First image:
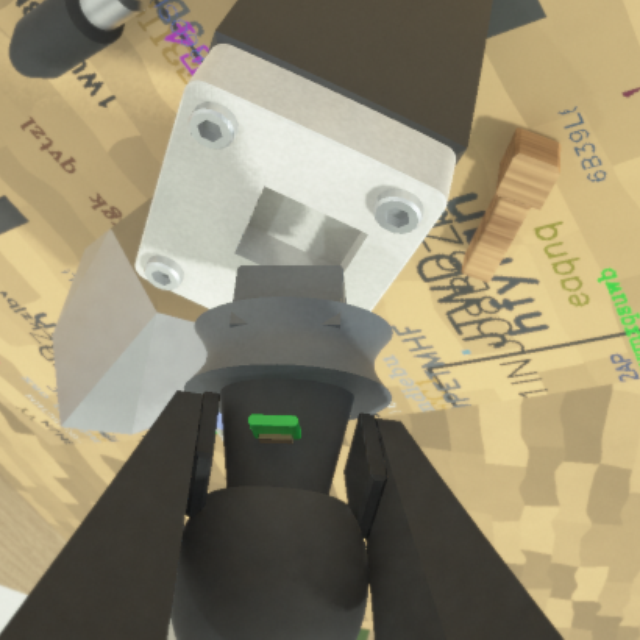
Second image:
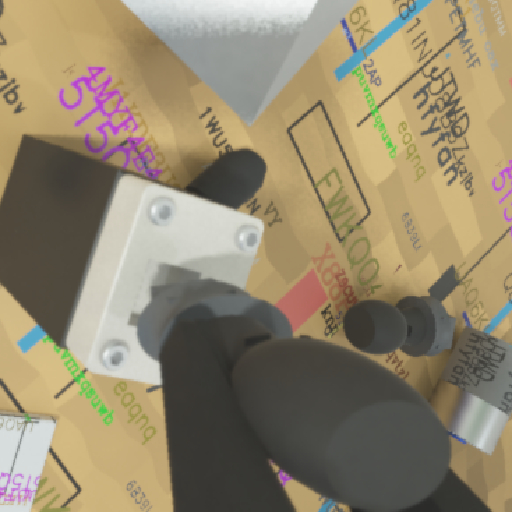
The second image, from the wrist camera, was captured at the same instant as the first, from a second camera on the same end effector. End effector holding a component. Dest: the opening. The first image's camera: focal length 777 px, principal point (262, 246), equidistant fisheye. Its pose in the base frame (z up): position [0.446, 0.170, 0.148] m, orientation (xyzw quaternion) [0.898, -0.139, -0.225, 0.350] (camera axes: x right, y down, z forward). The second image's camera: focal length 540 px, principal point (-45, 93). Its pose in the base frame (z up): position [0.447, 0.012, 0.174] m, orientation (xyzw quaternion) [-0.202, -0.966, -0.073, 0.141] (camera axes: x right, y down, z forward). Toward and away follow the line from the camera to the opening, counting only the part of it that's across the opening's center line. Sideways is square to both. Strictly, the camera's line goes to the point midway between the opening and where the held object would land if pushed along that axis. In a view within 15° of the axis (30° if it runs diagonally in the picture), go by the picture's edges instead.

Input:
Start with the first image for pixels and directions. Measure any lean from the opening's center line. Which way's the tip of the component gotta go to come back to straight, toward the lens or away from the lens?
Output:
Away
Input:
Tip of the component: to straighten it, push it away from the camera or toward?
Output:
Away
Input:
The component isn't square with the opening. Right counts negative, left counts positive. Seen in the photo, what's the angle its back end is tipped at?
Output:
-13°
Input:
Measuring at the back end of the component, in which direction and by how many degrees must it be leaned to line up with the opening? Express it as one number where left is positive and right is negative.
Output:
+13°
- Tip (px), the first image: (296, 292)
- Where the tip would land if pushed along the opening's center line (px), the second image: (157, 296)
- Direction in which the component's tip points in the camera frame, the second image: [-0.10, 0.05, 0.99]
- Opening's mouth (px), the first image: (298, 244)
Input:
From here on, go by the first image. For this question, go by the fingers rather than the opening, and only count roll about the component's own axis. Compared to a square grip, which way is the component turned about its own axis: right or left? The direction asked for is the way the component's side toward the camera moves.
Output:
Left
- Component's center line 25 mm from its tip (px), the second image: (255, 363)
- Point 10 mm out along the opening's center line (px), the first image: (278, 292)
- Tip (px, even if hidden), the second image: (183, 313)
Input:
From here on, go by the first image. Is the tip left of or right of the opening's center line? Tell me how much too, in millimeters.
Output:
2 mm right
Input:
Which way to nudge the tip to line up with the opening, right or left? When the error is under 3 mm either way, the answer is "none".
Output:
none
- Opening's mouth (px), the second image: (165, 298)
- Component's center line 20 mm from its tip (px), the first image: (284, 421)
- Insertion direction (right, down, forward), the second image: [-0.30, -0.08, 0.95]
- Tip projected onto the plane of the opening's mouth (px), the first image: (312, 250)
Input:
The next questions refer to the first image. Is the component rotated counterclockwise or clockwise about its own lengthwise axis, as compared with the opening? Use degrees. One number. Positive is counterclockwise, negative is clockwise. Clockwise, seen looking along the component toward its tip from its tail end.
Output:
24
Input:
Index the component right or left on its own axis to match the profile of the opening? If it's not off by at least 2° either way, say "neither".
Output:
Right
